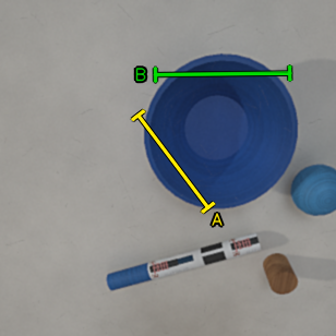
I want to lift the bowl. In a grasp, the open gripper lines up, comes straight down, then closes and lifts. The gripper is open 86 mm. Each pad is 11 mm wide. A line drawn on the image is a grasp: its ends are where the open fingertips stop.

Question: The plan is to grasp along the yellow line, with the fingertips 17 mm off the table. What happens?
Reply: It slips out as the fingers close.
